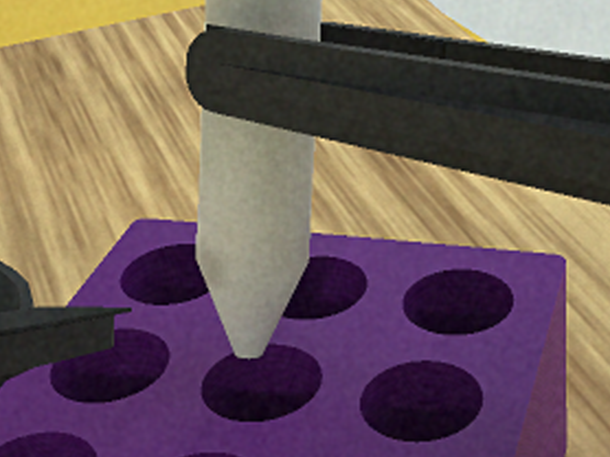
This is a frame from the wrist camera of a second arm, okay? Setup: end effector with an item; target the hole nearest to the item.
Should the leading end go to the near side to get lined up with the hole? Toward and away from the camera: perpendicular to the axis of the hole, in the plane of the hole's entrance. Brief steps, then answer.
Leading end at (248, 353), hole at (261, 381)
Gap along the axis ≈ 4.6 mm
Pushed straight in, it lands at (251, 374)
Its miss has a component of 9.2 px to the far side
Scale that way ≈ 3.47 px/mm
Offset = 9.2 / 3.47 = 2.7 mm
Final answer: Yes
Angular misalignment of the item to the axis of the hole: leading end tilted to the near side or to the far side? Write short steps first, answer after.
If it were straight, the item would be seen about 53° from end-on
It's seen about 70° from end-on
Its rear end leans 70 - 53 = 17° to the far side, so its leading end points to the near side
Final answer: Near side
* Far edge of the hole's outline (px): (256, 345)
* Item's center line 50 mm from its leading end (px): (260, 78)
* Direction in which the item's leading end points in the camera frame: [-0.07, 0.98, 0.17]
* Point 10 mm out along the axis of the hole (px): (255, 336)
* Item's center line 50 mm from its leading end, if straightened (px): (213, 106)
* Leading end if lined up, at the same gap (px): (259, 361)
